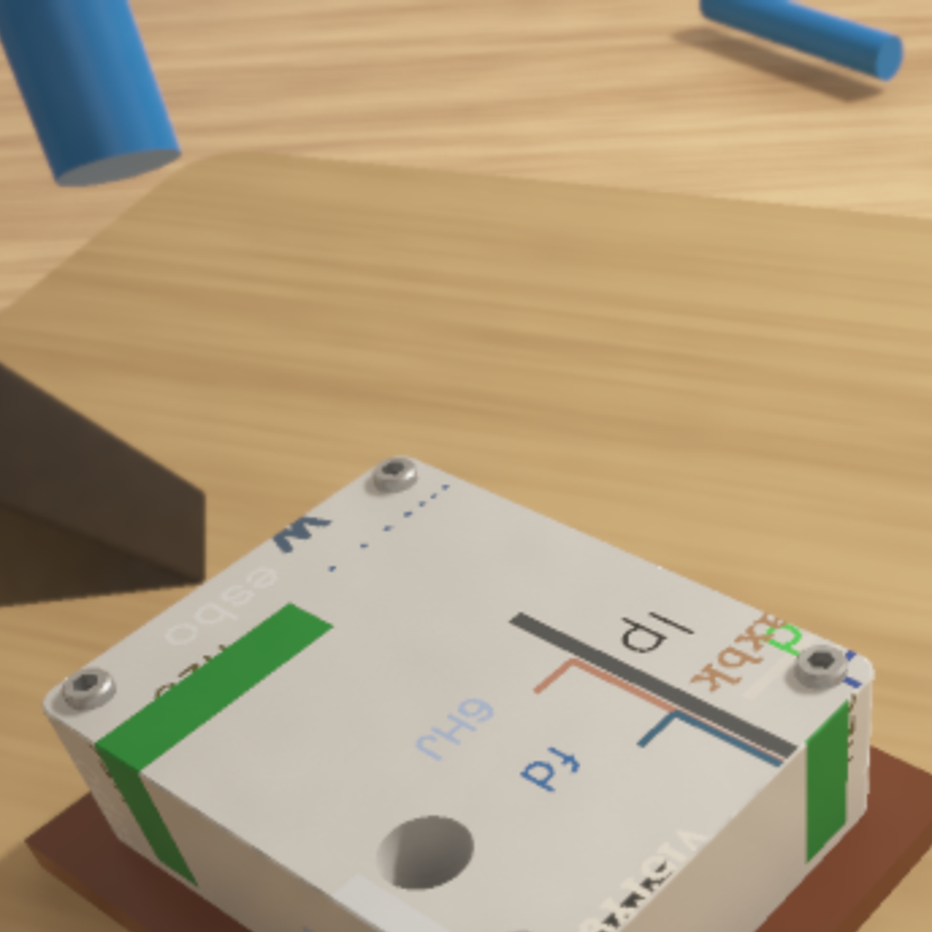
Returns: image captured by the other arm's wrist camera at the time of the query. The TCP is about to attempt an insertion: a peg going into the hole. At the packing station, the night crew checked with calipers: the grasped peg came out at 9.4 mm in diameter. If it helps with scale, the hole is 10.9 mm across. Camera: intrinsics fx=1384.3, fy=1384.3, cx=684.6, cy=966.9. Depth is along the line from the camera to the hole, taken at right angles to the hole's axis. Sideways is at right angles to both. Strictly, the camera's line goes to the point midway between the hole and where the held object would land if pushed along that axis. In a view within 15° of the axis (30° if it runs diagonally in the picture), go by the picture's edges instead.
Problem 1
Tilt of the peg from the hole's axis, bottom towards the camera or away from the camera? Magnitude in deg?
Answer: 29° towards
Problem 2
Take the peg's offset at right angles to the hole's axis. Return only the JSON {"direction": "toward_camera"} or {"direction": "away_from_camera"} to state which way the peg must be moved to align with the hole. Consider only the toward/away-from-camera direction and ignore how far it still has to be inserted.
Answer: {"direction": "toward_camera"}
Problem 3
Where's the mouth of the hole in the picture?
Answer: (425, 852)
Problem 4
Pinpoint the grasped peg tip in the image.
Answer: (119, 168)
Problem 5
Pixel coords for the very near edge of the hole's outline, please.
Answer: (437, 886)
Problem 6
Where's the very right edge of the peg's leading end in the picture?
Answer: (182, 153)
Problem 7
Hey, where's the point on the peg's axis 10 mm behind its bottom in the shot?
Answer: (60, 11)
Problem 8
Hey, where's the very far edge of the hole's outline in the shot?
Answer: (412, 819)
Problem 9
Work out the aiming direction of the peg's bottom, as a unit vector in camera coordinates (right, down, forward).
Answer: [0.25, 0.88, 0.41]
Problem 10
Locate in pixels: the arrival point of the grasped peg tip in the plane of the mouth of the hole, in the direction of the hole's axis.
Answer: (358, 807)
